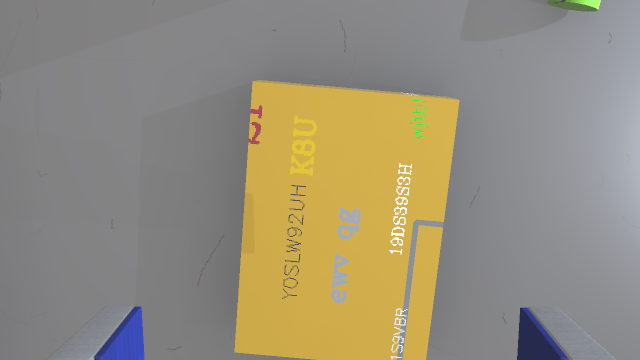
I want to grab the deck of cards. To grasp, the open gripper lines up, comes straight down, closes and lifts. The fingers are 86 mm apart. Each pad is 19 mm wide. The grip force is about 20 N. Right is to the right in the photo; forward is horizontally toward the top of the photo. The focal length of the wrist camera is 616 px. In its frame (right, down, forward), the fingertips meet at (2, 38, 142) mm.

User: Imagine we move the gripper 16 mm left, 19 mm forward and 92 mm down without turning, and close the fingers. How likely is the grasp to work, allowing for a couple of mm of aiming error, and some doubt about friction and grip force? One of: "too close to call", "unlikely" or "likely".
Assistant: unlikely

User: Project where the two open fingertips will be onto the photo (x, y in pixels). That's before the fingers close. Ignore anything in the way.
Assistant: (171, 187) and (402, 187)

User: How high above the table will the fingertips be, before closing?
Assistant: -5 mm
